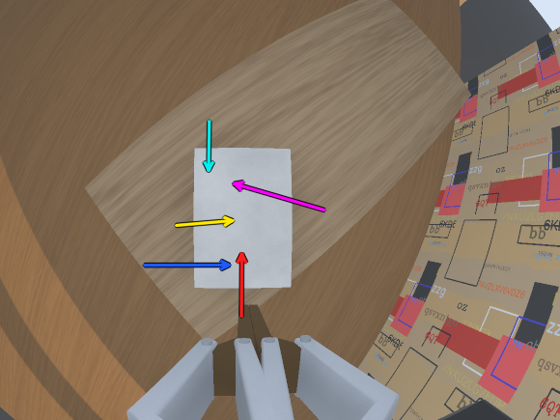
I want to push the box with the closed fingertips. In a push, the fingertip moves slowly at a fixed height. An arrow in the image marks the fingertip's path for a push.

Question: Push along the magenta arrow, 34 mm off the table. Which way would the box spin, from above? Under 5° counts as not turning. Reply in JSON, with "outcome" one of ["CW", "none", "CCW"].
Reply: {"outcome": "CCW"}
